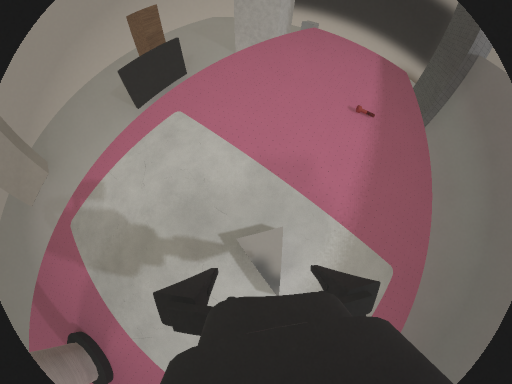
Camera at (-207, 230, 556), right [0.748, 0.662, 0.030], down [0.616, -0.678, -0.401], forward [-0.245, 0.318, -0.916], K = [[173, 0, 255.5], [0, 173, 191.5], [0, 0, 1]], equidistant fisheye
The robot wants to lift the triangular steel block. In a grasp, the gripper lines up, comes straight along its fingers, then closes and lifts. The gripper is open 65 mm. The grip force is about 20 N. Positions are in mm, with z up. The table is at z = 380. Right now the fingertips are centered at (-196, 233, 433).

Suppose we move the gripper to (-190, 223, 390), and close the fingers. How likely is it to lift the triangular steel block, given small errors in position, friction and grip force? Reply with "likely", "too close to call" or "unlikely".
likely
